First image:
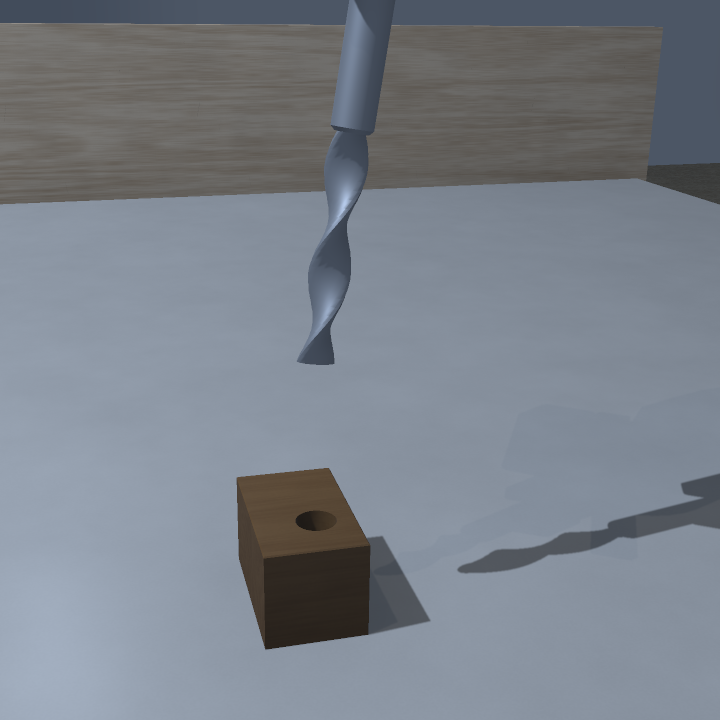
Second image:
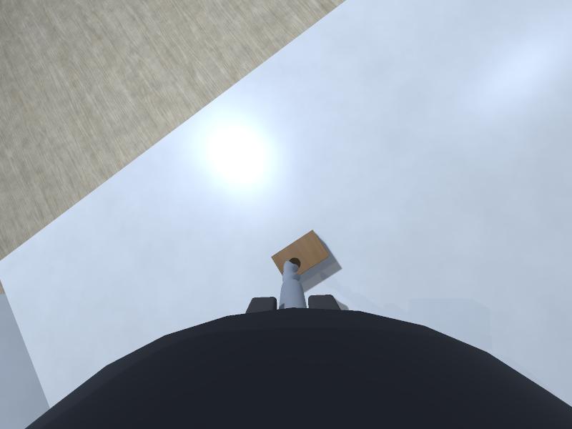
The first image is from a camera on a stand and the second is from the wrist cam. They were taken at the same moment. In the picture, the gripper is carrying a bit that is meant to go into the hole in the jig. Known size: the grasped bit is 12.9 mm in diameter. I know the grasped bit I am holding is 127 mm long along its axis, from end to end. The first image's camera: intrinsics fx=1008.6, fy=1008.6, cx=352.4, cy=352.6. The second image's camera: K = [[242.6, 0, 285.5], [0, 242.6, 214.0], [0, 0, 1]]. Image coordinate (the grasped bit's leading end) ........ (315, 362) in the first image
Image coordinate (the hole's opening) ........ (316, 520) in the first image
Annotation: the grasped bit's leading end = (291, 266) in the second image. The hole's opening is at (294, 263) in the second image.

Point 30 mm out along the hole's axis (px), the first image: (316, 435)
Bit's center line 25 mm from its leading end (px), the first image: (328, 282)
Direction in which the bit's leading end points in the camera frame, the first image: [-0.16, 0.96, 0.24]
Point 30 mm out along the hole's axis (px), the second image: (290, 266)
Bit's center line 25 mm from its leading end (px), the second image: (291, 272)
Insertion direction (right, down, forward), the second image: [0.15, 0.13, 0.98]
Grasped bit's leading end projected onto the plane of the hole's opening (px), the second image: (297, 262)
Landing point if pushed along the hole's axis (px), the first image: (315, 515)

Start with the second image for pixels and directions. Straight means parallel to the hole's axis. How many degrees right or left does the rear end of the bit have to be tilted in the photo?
8° left.

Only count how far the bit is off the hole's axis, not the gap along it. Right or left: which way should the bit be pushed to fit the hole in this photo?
It should be pushed to the left.

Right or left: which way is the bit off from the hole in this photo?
It's off to the right.

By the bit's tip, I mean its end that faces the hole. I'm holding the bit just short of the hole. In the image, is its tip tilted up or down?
Up

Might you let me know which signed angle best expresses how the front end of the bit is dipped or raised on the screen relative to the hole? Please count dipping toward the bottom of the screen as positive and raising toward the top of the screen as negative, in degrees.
-6°

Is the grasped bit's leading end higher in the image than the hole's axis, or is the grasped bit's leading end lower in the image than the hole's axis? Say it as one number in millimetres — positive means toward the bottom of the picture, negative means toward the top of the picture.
-1.4

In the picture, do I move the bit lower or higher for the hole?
Move it lower in the picture.
